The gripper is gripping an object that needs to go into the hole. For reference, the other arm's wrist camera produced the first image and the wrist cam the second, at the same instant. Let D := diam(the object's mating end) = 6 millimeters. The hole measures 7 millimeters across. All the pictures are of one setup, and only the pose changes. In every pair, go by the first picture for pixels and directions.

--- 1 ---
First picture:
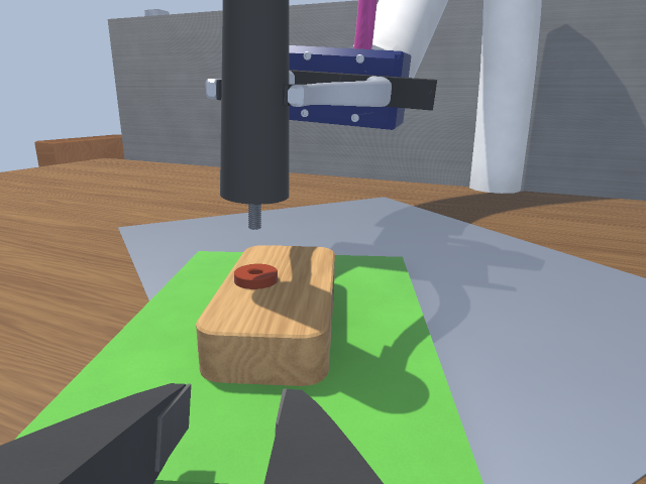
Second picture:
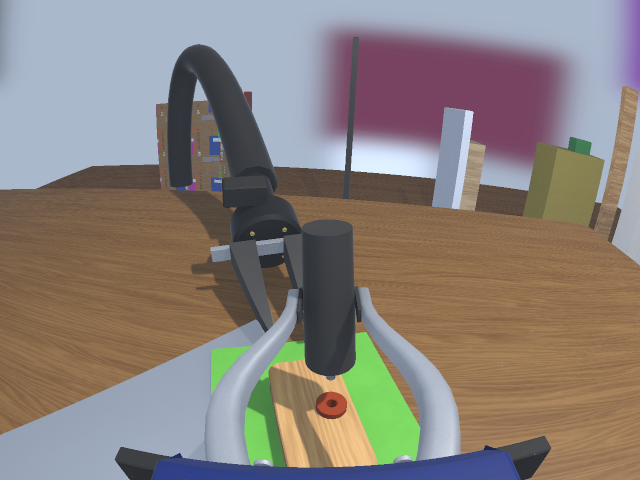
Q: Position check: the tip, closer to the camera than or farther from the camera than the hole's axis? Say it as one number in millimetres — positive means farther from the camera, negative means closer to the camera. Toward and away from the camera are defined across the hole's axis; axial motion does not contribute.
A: -3

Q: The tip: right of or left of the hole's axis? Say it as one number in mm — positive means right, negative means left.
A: 0

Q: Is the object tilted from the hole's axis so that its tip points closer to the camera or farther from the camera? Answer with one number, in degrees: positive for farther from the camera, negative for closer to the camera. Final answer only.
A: 4
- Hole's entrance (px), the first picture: [255, 271]

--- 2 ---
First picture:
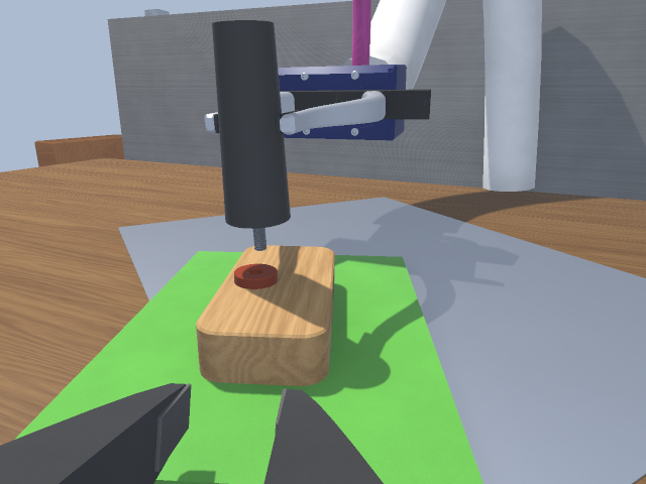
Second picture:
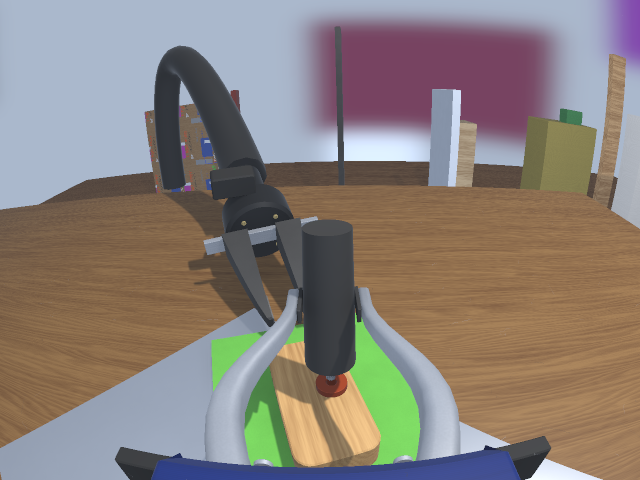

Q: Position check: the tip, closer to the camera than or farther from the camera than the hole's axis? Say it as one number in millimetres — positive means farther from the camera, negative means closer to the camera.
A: 5

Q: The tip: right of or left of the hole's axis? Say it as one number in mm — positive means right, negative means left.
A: 3

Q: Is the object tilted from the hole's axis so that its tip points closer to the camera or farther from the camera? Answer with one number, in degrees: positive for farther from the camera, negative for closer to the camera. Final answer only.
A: 3
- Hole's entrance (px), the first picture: [255, 271]

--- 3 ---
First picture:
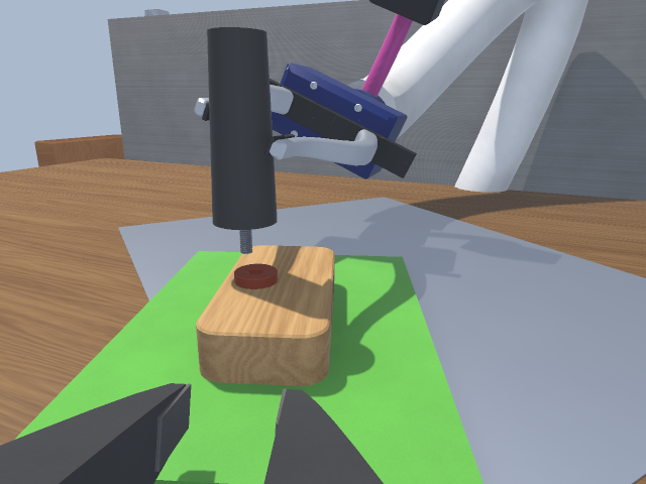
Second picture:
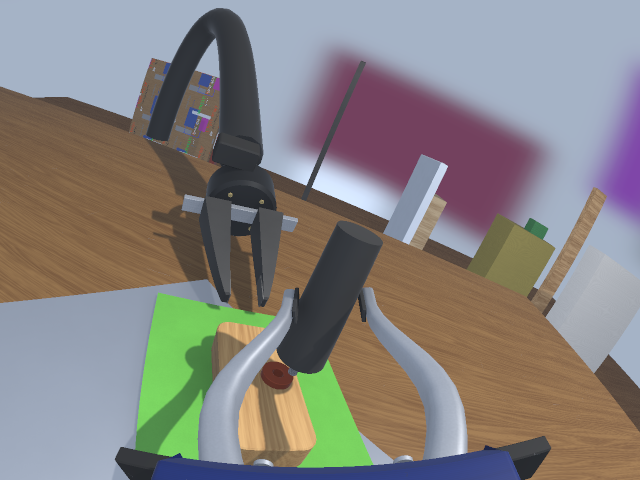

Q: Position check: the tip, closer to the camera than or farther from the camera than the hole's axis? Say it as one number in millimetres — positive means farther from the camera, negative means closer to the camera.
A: 7

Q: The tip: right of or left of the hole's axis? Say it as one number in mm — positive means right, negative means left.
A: -4

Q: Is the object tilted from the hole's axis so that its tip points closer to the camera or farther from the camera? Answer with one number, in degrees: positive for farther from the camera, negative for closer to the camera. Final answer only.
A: 0
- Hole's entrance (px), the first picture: [255, 271]

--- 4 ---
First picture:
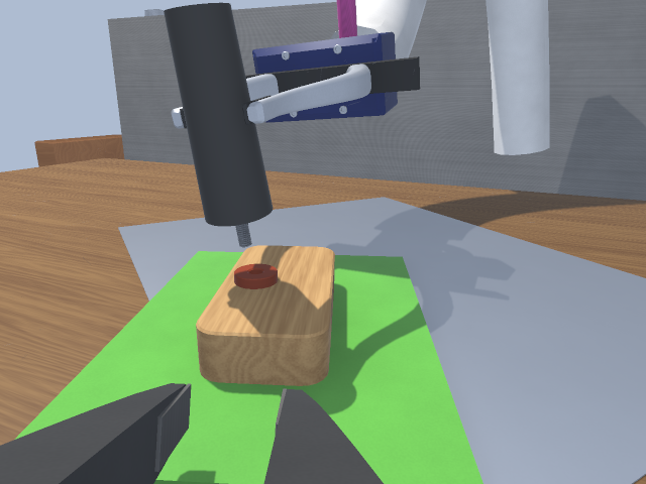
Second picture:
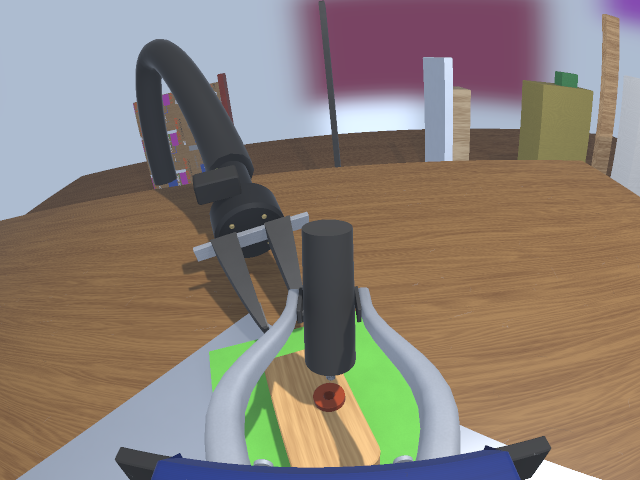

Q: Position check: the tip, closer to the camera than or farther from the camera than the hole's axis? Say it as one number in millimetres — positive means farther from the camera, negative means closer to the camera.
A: -2

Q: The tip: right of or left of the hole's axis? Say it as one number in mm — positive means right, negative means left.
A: -4

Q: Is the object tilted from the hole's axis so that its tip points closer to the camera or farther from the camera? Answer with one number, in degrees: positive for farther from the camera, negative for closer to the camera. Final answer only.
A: 5
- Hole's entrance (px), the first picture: [255, 271]
